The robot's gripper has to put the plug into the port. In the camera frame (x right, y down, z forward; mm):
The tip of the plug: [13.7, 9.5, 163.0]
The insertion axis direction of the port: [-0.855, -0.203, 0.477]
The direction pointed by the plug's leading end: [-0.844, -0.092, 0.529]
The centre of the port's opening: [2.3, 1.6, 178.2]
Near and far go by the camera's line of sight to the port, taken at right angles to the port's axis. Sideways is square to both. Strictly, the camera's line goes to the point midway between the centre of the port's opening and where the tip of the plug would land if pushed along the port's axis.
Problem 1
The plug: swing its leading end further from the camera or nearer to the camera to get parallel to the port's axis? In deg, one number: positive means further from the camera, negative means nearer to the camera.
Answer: -4
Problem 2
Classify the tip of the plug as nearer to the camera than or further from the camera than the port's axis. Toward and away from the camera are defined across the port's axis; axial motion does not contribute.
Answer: nearer
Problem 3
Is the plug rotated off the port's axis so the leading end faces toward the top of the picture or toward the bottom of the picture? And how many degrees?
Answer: down, 6°
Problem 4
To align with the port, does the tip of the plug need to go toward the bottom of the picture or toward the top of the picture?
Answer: up
